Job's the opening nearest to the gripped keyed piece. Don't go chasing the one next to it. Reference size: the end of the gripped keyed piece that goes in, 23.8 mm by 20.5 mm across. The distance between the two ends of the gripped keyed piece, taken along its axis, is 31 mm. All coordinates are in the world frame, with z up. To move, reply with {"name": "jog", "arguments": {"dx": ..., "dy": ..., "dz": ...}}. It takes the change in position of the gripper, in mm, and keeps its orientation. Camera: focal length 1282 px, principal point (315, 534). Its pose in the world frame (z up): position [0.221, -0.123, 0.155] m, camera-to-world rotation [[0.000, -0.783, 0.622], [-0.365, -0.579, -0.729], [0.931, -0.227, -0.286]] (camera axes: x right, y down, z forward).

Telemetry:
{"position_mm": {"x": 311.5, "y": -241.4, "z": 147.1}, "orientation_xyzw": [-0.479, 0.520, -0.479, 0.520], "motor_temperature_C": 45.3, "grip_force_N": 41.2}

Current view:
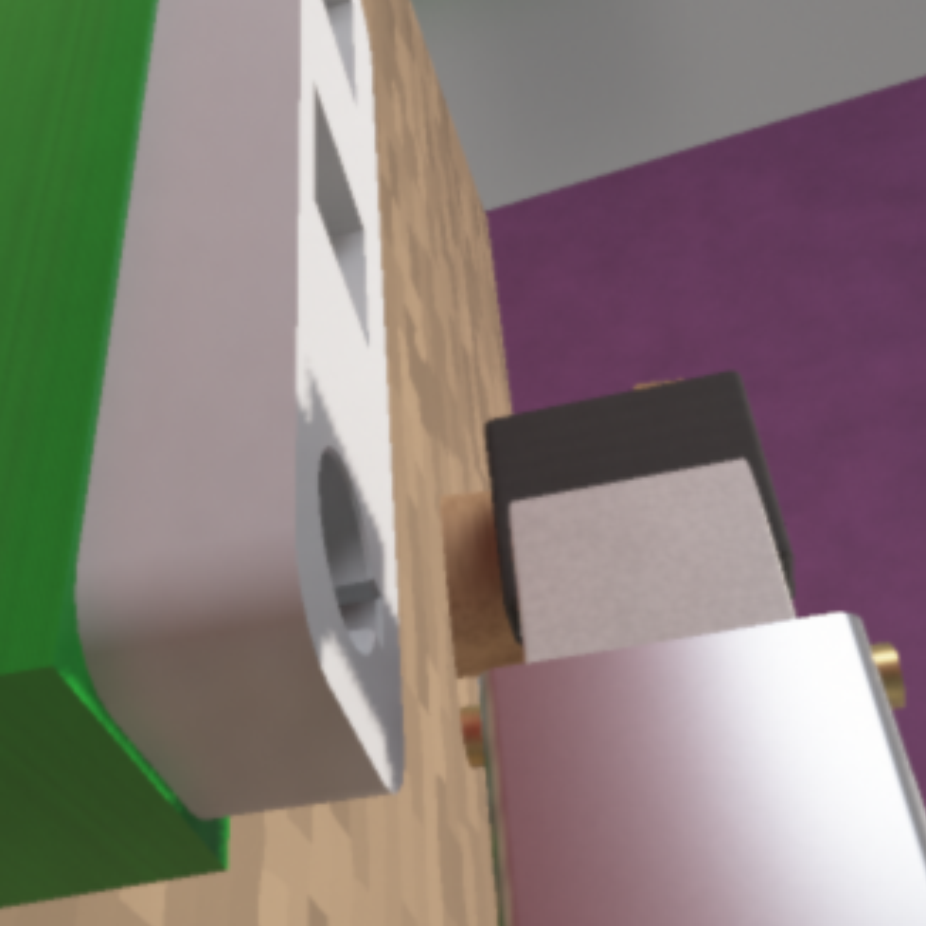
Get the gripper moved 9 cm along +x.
{"name": "jog", "arguments": {"dx": 90.0, "dy": 0.0, "dz": 0.0}}
